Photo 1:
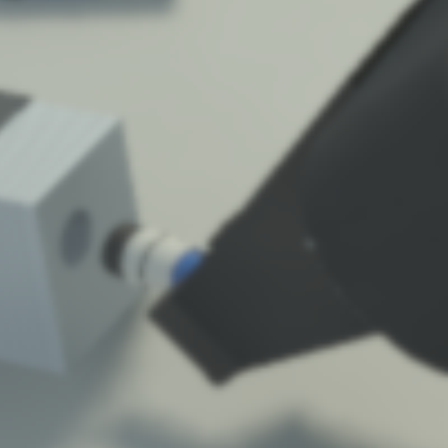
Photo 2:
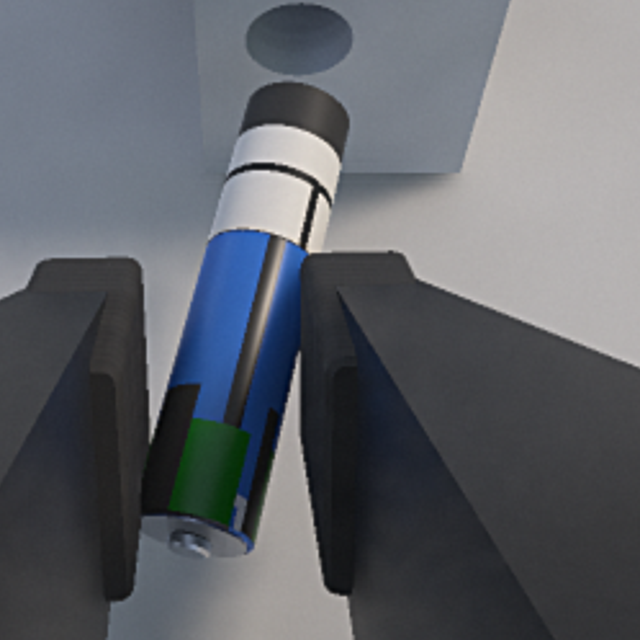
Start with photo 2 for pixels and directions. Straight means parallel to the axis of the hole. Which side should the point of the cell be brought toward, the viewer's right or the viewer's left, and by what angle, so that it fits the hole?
The viewer's left, 12°
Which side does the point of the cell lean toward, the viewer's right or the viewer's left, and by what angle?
The viewer's right, 12°
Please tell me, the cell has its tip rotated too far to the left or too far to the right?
Too far to the right.
